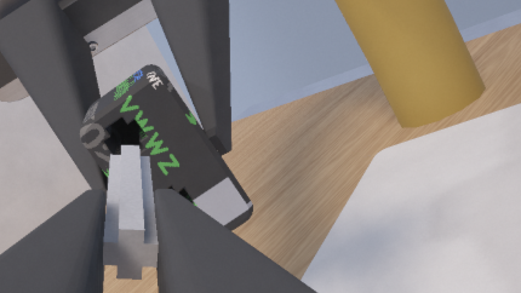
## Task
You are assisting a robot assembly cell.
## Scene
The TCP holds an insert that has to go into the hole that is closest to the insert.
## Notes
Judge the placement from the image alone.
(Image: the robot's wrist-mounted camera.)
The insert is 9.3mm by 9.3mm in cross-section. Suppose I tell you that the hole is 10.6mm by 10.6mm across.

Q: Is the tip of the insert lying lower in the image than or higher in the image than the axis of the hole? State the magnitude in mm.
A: lower, 2.2 mm
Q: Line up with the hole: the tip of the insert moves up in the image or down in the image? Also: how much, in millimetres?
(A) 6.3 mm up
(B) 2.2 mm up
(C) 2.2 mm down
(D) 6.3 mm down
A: B
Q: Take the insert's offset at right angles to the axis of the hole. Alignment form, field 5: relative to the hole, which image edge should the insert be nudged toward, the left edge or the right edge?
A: Left edge
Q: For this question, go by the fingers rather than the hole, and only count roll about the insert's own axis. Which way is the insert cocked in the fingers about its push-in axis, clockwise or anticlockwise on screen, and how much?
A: clockwise, 3°
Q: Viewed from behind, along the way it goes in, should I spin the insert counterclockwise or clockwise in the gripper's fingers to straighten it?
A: counterclockwise
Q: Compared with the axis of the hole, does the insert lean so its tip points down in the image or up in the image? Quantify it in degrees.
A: up, 5°
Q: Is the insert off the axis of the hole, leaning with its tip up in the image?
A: yes
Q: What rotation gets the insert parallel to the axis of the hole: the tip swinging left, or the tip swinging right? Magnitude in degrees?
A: 0°
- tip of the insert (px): (129,164)
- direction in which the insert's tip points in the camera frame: [0.00, -0.37, 0.93]
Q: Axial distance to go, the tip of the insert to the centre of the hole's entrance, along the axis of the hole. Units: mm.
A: Can't tell exactly from nearly end-on: roughly 14 to 34 mm. A look from the side would help.
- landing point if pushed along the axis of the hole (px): (129,147)
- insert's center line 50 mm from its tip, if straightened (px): (130,225)
